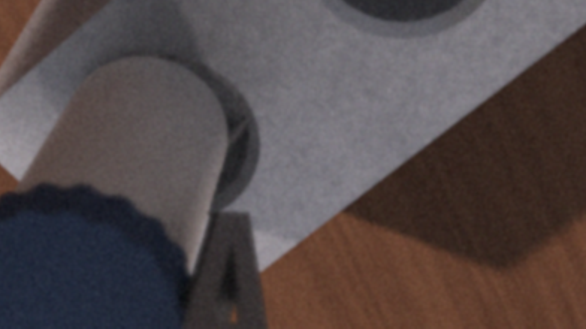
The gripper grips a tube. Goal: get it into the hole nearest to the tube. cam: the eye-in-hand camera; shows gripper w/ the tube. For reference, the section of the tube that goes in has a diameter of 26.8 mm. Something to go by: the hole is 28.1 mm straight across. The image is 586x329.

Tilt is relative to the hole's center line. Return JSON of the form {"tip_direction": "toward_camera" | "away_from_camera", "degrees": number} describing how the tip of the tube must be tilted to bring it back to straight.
{"tip_direction": "toward_camera", "degrees": 5}
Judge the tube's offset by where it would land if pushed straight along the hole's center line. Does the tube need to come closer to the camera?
No.
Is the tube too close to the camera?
Yes.
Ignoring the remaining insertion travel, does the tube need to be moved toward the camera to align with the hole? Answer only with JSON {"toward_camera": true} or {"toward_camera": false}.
{"toward_camera": false}
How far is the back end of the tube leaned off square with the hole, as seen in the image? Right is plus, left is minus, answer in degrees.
-2°
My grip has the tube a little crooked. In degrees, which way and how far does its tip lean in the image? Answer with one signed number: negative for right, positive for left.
-2°
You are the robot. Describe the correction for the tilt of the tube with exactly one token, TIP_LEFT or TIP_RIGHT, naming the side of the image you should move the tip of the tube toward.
TIP_LEFT
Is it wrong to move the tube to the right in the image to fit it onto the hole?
No
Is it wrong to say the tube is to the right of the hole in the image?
Yes
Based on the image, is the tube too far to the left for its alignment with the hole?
Yes
